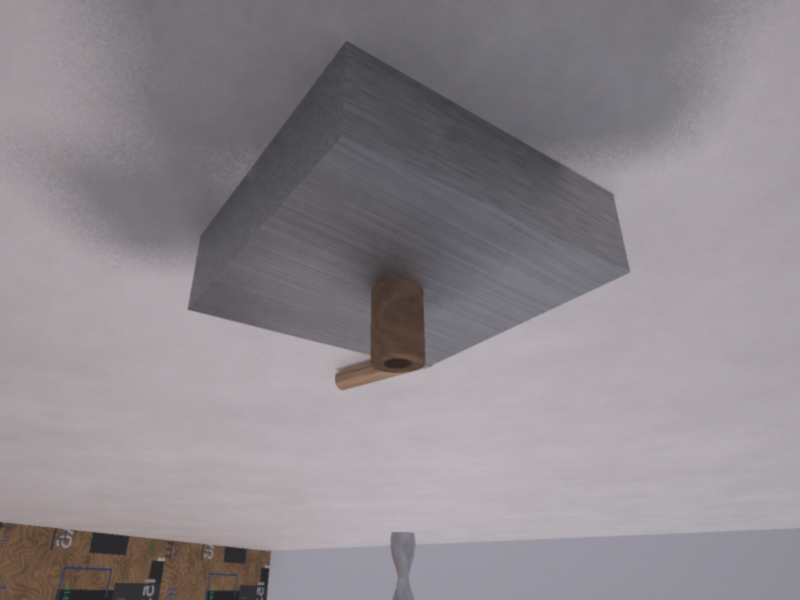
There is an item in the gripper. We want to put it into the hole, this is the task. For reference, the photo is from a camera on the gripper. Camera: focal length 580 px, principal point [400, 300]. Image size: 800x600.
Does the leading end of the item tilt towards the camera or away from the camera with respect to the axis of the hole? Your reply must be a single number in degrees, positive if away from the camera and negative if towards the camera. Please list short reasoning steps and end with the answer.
If it were straight, the item would be seen about 85° from end-on
It's seen about 84° from end-on
Its back end leans 85 - 84 = 1° towards the camera, so its leading end points away from the camera
Answer: +1
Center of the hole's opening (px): [397, 363]
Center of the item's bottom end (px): [402, 532]
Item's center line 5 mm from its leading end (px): [403, 565]
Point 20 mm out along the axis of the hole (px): [398, 469]
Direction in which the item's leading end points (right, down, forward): [-0.01, -0.89, 0.46]

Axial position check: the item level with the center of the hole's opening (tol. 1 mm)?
No
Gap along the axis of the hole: 30.4 mm
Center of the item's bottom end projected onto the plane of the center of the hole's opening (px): [400, 363]
